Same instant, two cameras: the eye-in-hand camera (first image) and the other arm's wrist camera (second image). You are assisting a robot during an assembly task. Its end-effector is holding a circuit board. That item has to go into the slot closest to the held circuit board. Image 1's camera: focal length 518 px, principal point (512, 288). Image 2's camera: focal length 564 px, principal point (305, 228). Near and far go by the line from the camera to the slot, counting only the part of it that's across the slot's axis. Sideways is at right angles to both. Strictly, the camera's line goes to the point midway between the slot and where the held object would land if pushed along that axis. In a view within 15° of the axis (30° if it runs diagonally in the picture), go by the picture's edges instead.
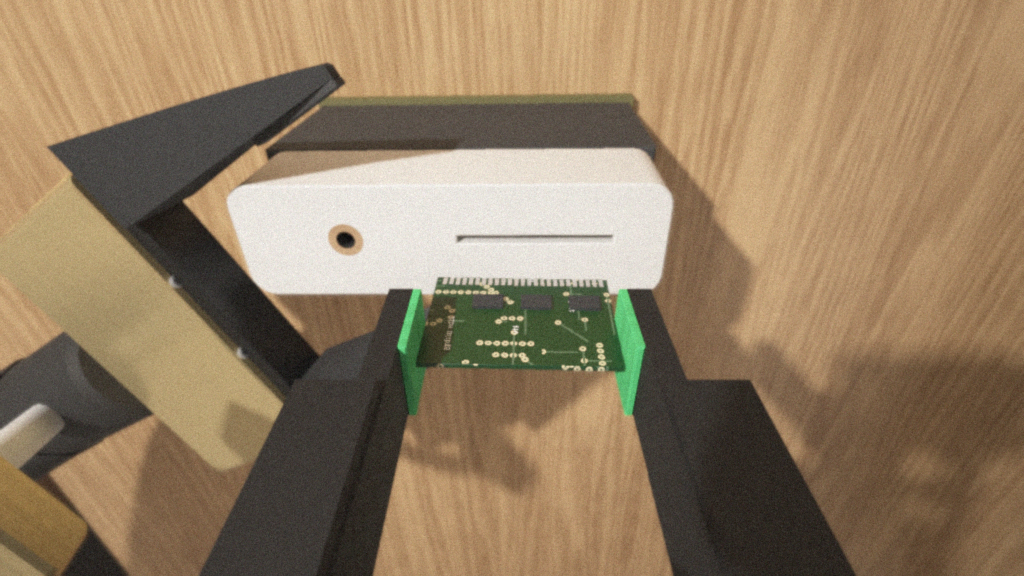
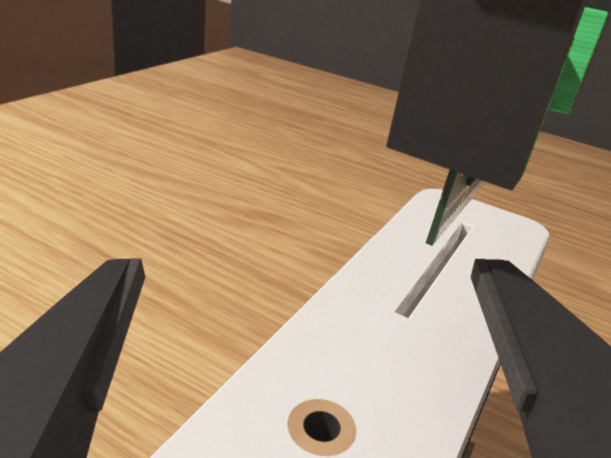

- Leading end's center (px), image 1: (521, 280)
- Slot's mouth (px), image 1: (534, 239)
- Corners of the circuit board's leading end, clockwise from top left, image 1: (439, 276), (604, 279), (603, 283), (440, 280)
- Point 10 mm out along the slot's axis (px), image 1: (535, 253)
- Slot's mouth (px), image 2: (439, 263)
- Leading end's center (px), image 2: (466, 200)
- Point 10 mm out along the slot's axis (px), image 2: (449, 231)
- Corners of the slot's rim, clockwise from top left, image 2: (463, 222), (472, 226), (408, 317), (396, 311)
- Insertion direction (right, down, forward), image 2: [-0.12, 0.85, 0.51]
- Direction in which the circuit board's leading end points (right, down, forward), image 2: [-0.16, 0.83, 0.53]
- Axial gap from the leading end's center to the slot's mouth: 22 mm
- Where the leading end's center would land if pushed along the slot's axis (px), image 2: (444, 274)
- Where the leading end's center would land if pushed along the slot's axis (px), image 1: (522, 246)

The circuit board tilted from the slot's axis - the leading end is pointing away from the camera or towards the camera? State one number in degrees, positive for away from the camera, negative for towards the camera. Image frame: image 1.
-2

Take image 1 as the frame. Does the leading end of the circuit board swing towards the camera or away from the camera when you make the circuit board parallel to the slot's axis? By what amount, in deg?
Away, 2°

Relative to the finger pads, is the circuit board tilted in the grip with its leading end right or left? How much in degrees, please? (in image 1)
Right, 2°

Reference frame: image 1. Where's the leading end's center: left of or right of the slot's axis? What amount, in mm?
Left, 4 mm

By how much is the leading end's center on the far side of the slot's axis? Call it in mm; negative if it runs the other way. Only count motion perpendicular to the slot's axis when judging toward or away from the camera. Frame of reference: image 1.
3

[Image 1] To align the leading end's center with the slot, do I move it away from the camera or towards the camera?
Towards

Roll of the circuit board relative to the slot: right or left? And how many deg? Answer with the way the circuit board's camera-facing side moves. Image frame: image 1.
Right, 1°

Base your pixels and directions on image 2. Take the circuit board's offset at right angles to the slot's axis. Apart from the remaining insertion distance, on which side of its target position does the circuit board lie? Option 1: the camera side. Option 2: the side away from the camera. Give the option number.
1

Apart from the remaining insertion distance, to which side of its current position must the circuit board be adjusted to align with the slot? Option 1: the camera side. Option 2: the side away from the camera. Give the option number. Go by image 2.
2
